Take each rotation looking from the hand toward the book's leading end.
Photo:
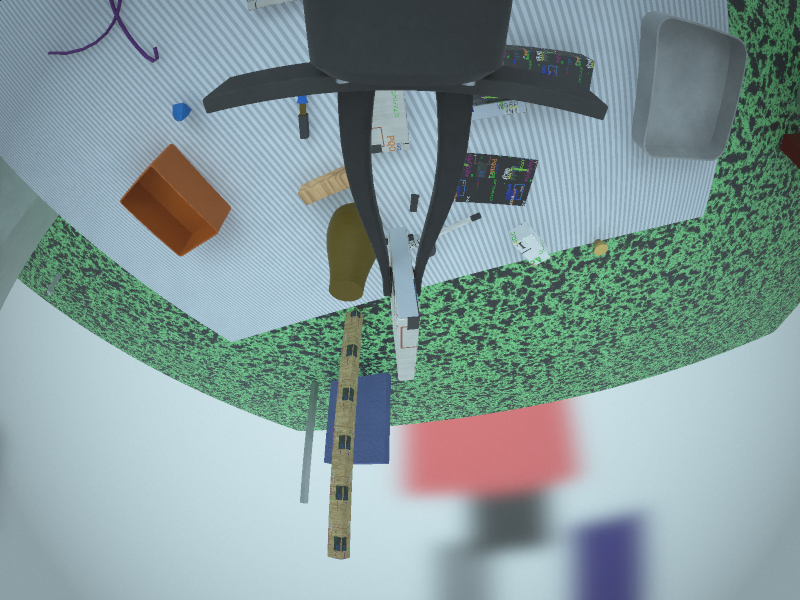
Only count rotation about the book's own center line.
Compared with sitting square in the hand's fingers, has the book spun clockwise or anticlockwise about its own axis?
anticlockwise
